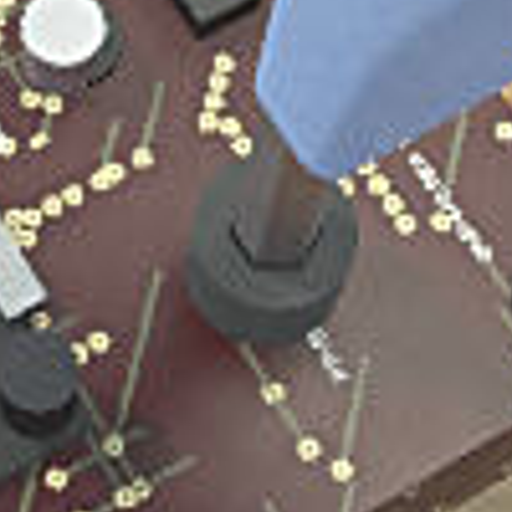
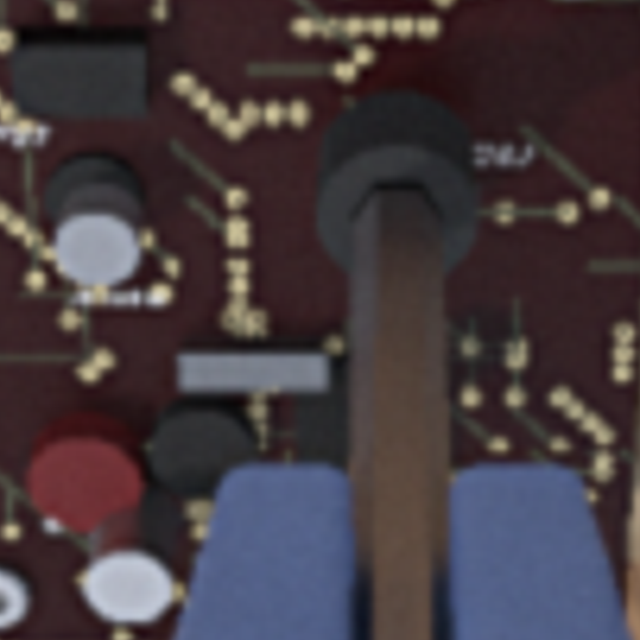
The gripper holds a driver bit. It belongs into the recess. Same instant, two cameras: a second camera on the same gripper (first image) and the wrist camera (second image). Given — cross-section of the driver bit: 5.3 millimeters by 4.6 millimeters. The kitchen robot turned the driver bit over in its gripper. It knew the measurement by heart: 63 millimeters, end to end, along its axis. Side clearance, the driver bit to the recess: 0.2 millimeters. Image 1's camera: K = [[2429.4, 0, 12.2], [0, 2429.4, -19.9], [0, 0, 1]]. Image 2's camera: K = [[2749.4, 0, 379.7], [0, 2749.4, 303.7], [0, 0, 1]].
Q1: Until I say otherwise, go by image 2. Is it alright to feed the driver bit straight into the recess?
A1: Yes. It's lined up and straight, so push it straight in.
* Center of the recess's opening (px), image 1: (275, 229)
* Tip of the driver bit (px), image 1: (275, 228)
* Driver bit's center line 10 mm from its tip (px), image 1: (292, 167)
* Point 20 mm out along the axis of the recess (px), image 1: (312, 98)
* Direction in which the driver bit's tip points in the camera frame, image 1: [0.00, 0.44, 0.90]
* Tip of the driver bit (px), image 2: (397, 219)
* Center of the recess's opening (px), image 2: (397, 218)
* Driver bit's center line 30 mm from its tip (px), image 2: (400, 503)
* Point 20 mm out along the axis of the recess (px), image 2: (399, 396)
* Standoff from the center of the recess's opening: 0.2 mm
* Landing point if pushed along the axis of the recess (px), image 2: (397, 218)
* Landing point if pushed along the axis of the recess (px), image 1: (275, 229)
